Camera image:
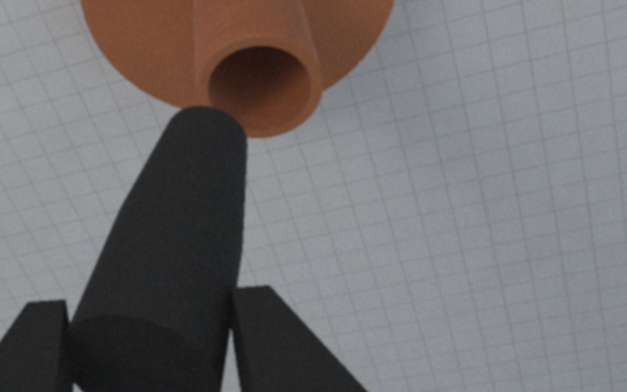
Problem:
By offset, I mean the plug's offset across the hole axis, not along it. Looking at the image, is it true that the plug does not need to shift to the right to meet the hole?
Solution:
No
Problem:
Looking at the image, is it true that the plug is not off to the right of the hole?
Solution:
Yes
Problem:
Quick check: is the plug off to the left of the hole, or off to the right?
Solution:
It's off to the left.
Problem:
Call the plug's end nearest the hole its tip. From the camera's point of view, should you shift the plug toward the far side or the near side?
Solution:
The far side
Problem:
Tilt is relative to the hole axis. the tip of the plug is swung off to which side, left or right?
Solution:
right
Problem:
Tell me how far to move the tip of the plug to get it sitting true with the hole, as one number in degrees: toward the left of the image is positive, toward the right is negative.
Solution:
12°
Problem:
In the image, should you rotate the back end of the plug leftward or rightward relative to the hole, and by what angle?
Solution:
Rightward, 12°
